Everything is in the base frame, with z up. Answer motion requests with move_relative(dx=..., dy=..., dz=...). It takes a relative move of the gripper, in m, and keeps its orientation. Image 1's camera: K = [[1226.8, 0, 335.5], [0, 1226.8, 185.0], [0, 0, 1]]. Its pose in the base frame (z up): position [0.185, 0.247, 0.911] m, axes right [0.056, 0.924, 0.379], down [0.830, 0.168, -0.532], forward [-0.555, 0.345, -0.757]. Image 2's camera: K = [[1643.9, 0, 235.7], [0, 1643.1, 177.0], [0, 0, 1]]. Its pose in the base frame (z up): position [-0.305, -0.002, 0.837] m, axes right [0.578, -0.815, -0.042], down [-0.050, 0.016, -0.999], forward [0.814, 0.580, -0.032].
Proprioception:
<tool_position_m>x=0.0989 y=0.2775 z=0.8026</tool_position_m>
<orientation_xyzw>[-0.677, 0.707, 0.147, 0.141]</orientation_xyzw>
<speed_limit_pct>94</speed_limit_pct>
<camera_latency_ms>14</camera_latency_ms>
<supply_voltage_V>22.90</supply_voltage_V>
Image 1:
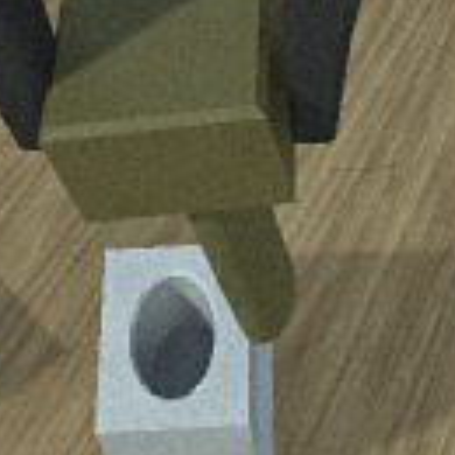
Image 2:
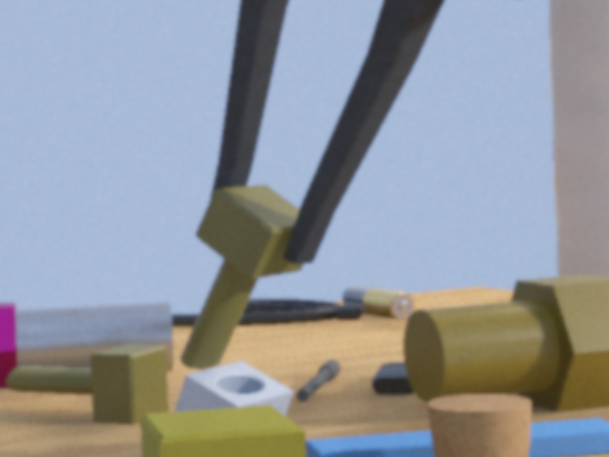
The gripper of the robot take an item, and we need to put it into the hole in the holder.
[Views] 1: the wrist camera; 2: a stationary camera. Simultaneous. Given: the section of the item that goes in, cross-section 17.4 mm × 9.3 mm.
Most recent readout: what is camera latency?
14 ms
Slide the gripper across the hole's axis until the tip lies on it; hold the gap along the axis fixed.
move_relative(dx=0.0048, dy=-0.0122, dz=-0.0053)
